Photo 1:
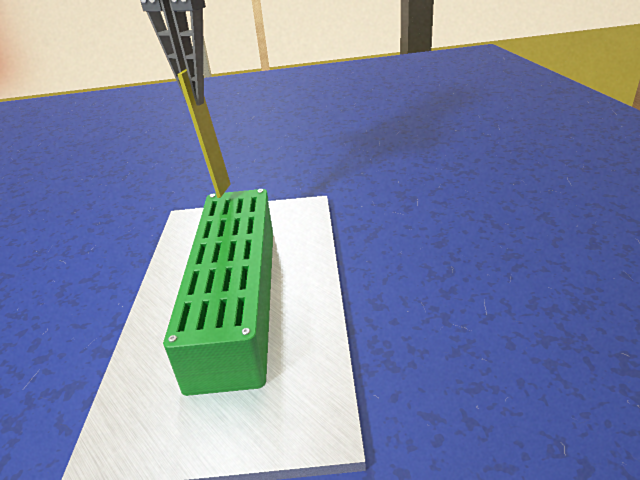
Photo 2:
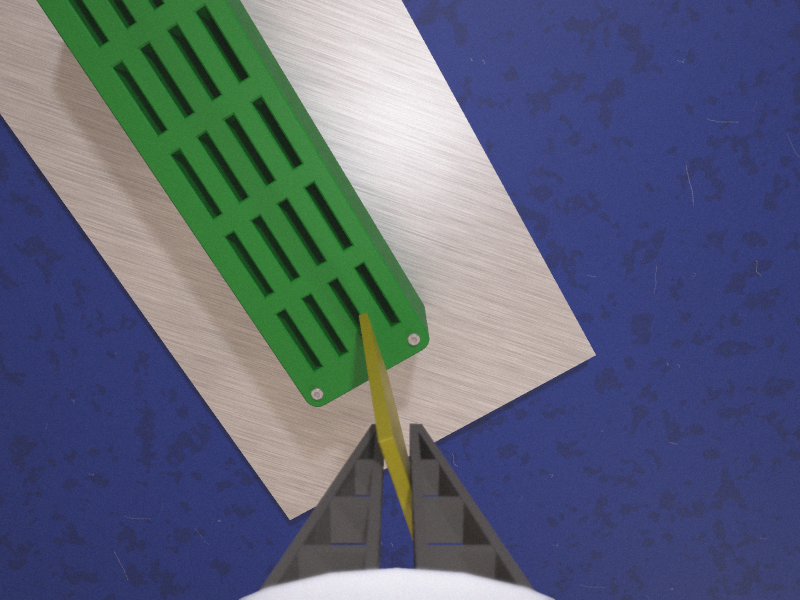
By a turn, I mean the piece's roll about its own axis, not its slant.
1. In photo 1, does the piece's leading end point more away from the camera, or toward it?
Away
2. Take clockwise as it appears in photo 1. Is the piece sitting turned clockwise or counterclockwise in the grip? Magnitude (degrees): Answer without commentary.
Counterclockwise, 17°
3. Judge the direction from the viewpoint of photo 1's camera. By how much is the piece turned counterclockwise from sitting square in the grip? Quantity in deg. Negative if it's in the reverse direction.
17
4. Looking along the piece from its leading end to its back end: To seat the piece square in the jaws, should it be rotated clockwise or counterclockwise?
Counterclockwise
